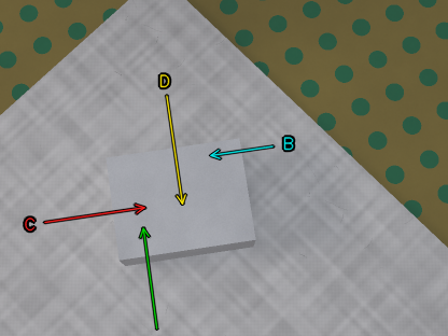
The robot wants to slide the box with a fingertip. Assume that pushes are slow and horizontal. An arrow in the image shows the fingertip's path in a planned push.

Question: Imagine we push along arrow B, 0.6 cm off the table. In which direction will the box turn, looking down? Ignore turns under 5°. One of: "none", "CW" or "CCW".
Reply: CCW
